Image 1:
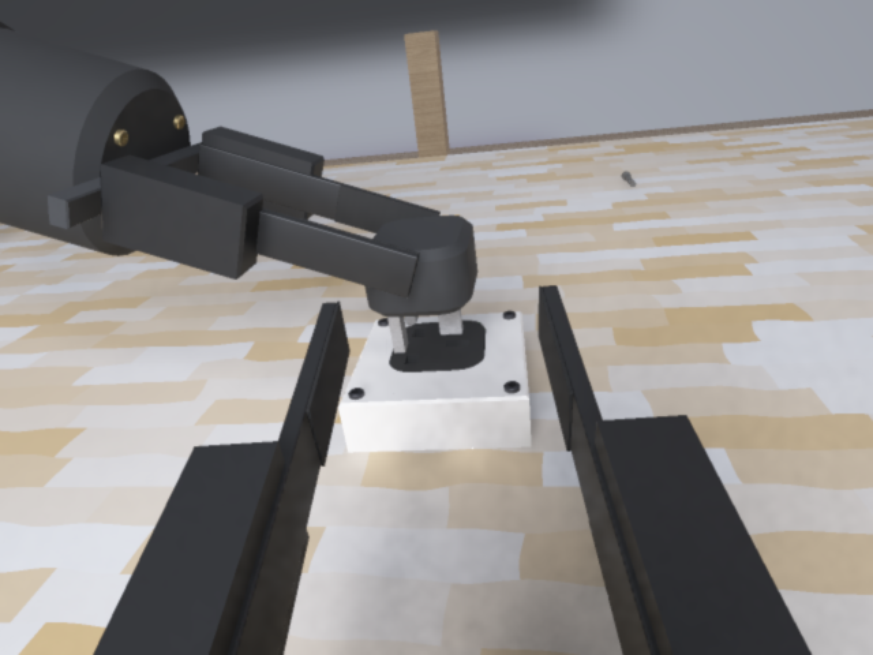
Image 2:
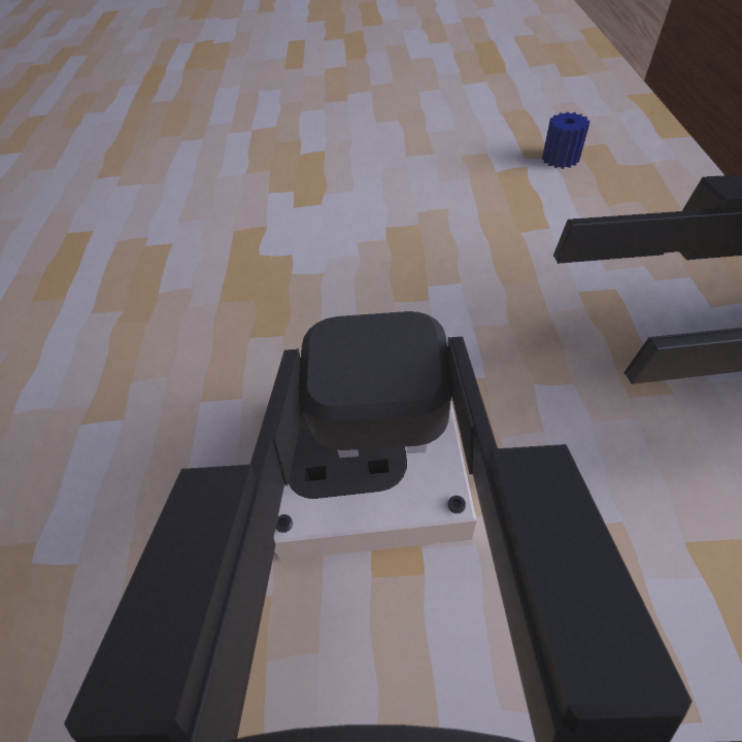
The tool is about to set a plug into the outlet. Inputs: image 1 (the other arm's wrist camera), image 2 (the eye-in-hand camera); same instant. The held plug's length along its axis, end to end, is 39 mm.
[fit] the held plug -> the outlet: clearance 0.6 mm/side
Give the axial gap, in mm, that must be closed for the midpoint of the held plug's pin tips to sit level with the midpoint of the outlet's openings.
12.1 mm
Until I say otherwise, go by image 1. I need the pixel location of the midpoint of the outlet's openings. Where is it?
(439, 344)
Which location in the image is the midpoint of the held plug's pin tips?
(432, 333)
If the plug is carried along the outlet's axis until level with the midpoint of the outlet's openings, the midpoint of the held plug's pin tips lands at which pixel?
(435, 361)
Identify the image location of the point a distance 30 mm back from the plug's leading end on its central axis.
(420, 257)
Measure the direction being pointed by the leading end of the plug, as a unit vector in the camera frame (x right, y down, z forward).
[0.13, 0.89, 0.45]
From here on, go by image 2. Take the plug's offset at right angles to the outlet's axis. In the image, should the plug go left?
Yes
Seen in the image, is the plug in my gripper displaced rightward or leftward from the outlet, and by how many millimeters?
Rightward, 13.9 mm
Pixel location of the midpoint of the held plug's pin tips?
(381, 424)
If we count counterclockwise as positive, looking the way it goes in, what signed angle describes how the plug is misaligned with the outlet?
-3°
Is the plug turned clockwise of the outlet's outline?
Yes.
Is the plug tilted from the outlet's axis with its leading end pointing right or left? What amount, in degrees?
0 degrees
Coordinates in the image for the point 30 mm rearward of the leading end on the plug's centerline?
(375, 374)
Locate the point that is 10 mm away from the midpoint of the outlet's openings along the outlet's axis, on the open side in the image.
(341, 432)
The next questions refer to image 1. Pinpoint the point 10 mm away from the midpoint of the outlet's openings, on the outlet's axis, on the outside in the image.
(436, 321)
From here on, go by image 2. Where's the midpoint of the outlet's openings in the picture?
(345, 445)
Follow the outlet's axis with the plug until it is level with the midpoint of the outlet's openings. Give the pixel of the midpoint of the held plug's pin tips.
(383, 441)
